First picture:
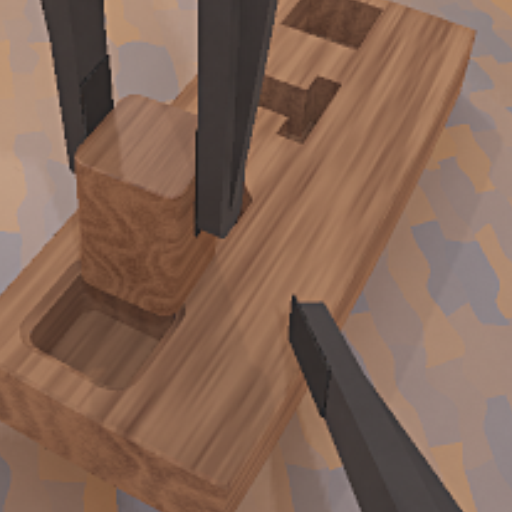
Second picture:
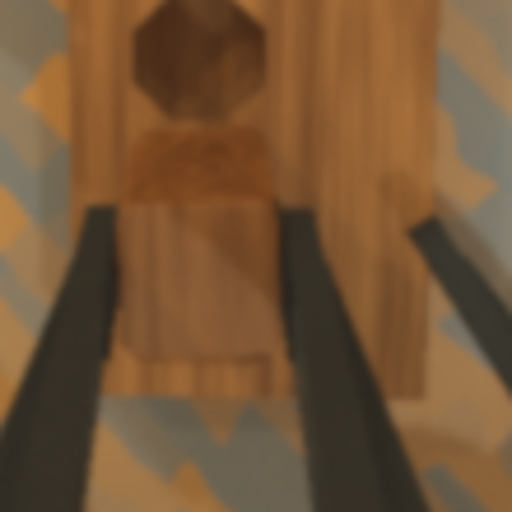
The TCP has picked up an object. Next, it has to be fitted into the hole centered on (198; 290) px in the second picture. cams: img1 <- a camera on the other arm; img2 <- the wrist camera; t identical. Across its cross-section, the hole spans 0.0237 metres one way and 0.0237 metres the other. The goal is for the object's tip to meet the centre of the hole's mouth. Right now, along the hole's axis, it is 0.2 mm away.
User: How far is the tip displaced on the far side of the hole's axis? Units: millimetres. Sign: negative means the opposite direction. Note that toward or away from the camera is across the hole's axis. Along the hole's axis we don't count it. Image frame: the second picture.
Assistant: -17.8
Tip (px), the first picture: (149, 263)
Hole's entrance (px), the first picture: (103, 320)
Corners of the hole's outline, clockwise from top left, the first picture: (86, 259), (182, 305), (121, 388), (21, 335)
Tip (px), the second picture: (201, 192)
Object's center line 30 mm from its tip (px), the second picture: (199, 266)
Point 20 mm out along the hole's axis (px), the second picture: (198, 346)
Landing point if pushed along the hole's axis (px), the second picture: (201, 192)
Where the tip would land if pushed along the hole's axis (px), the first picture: (149, 264)
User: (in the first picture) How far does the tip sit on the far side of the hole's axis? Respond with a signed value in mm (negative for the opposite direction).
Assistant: +15.0
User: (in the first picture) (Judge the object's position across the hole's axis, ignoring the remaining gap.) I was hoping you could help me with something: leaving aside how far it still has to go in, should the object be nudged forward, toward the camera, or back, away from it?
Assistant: forward
